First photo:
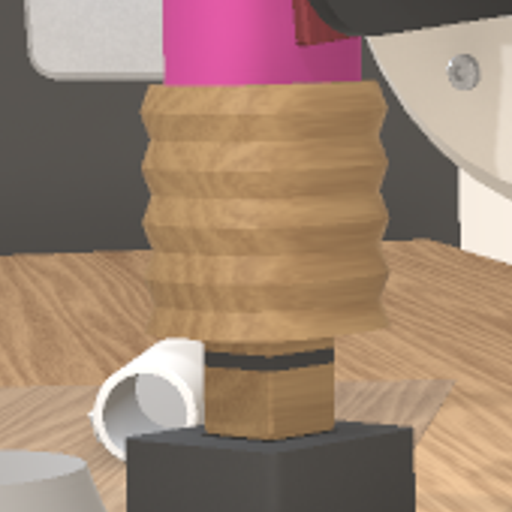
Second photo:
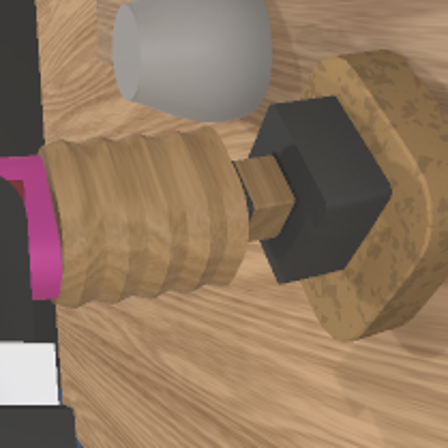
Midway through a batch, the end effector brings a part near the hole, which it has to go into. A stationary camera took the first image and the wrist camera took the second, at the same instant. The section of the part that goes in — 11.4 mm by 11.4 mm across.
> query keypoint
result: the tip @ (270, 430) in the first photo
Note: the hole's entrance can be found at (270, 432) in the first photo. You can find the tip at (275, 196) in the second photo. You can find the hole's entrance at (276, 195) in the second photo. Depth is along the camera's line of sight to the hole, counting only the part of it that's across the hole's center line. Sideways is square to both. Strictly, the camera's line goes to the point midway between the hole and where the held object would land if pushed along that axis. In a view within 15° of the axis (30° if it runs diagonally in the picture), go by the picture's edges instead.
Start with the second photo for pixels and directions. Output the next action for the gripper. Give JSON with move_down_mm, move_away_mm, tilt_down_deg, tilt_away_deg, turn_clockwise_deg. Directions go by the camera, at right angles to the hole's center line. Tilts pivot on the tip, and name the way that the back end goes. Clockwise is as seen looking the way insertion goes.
{"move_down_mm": 0.0, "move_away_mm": 0.0, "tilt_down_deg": 0, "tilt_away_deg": -1, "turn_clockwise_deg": 0}
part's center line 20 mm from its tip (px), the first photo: (267, 263)
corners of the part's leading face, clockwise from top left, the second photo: (273, 155), (295, 200), (277, 236), (257, 191)
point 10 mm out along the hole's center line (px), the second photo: (226, 204)
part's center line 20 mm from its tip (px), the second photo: (171, 212)
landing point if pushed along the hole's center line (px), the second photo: (276, 195)
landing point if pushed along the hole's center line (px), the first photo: (270, 432)
